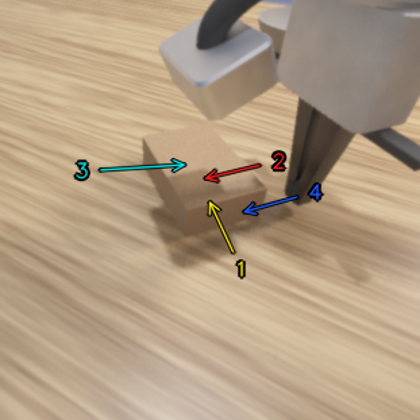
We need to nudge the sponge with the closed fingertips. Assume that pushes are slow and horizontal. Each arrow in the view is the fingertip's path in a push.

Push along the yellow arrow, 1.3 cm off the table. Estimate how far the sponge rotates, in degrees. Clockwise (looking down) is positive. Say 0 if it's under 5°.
0

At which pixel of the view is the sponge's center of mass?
[197, 173]

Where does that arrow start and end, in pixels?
From [233, 252] to [210, 202]
